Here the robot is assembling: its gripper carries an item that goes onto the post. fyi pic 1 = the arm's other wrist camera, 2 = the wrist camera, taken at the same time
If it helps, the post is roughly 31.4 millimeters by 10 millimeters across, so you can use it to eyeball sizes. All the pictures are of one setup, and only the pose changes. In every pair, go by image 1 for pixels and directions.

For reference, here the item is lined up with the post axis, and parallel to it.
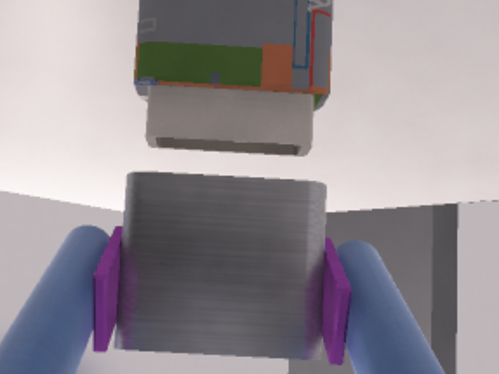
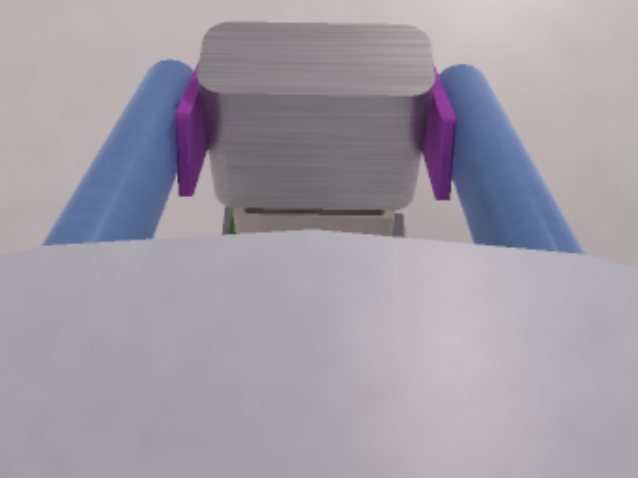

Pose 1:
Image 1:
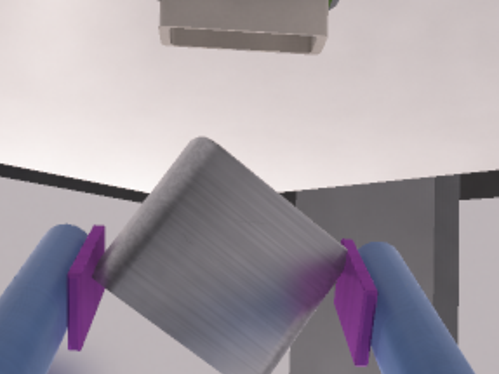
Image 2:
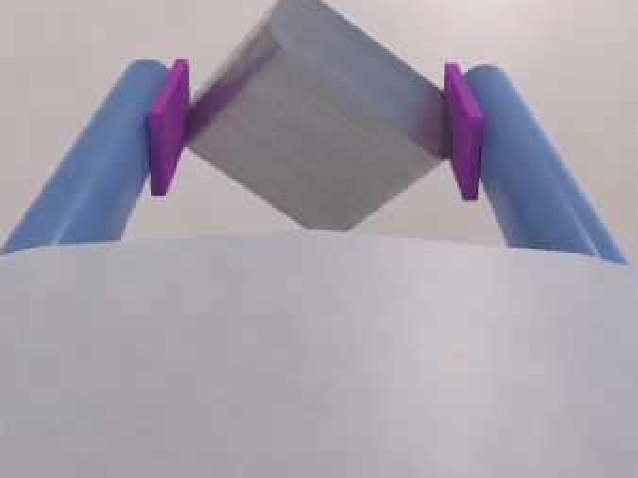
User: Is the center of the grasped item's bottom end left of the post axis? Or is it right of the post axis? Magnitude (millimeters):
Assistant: right, 7.1 mm
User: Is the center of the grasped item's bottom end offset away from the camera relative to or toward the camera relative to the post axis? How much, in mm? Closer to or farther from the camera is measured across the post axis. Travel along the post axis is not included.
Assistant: away, 4.9 mm
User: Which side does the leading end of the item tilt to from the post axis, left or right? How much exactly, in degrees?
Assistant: right, 33°
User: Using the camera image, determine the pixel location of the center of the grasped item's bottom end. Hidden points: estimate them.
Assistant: (271, 198)
